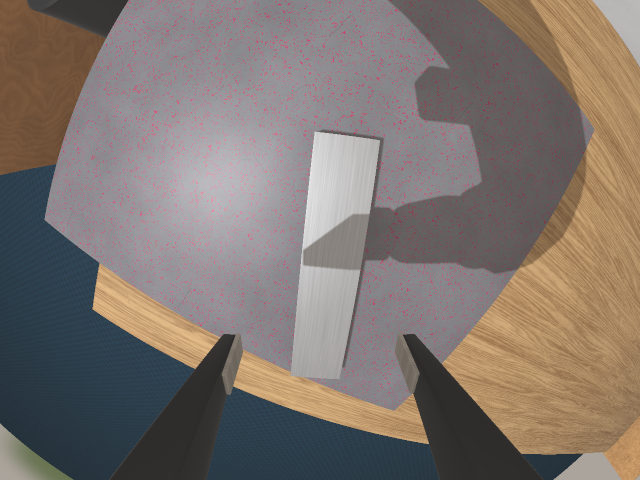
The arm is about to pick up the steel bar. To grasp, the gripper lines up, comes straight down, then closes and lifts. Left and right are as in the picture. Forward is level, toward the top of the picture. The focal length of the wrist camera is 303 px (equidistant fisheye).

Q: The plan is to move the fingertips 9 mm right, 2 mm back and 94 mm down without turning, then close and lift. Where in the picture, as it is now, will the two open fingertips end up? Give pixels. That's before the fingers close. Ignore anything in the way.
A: (281, 265) and (375, 266)

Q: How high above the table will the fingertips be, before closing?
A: 8 mm

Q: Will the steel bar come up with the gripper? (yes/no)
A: yes

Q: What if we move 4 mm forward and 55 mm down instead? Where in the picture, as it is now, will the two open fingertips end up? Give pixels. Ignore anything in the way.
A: (259, 281) and (374, 282)

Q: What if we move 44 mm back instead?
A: (253, 408) and (384, 407)

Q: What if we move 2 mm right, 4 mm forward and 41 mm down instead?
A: (260, 292) and (383, 292)

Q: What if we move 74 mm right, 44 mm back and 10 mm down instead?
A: (392, 391) and (495, 376)

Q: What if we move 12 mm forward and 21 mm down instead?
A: (247, 296) and (388, 296)

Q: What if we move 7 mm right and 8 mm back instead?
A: (258, 357) and (407, 355)

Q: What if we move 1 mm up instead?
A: (241, 343) and (396, 343)
